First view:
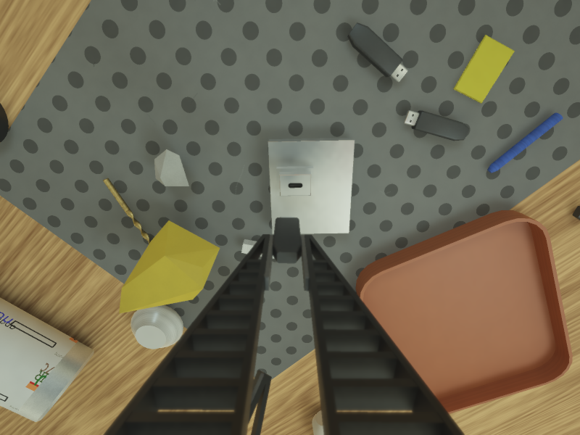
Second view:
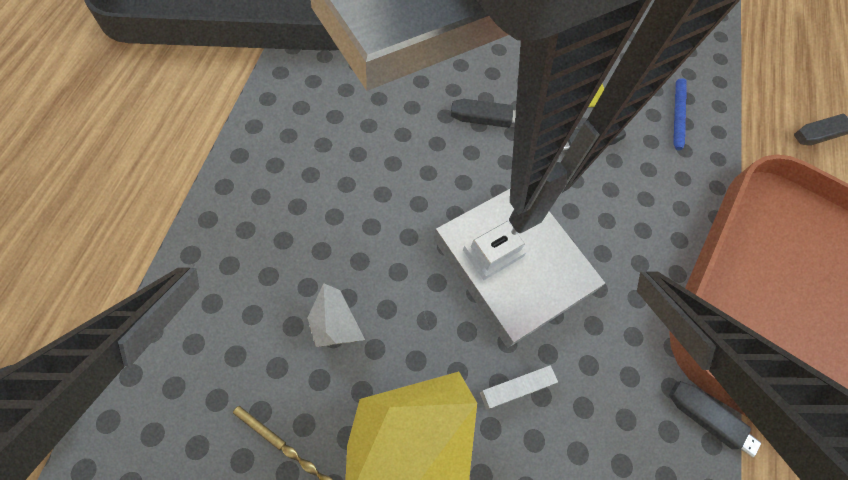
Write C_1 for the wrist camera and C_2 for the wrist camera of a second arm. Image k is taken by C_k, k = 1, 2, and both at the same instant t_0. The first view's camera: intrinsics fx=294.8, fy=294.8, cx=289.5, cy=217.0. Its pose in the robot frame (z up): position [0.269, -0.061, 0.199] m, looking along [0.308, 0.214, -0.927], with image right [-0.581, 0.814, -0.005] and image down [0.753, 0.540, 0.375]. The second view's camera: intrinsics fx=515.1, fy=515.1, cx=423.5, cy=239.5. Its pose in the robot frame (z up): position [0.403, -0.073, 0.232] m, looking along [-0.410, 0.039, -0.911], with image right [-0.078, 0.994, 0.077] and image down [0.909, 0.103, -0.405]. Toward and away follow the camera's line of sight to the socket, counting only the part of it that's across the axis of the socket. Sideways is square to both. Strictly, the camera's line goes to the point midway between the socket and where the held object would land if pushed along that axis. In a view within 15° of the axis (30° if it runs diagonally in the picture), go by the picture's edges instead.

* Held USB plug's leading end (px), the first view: (287, 218)
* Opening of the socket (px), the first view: (295, 185)
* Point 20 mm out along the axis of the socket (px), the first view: (295, 195)
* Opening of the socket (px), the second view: (499, 241)
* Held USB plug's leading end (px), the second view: (520, 228)
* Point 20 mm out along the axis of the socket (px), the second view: (509, 221)
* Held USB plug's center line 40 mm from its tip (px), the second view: (553, 172)
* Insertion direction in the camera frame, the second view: [-0.08, 0.40, 0.91]
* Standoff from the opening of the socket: 33.0 mm
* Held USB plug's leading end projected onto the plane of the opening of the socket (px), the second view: (501, 261)
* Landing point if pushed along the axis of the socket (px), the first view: (288, 198)
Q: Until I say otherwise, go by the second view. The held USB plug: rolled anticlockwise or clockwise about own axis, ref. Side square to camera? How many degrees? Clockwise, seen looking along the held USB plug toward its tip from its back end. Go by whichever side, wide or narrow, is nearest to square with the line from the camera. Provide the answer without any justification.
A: Clockwise, 29 degrees
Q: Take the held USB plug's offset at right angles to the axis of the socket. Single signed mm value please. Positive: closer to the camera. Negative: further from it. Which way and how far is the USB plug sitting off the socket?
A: 7.9
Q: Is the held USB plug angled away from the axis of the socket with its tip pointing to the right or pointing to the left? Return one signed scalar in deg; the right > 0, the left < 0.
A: 0
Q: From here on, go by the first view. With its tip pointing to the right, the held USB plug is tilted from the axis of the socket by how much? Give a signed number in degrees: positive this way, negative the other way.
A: -1
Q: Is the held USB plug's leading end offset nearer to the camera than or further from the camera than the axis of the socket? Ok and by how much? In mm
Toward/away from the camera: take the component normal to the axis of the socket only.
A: Further, 8.1 mm
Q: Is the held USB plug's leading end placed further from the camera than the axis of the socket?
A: Yes
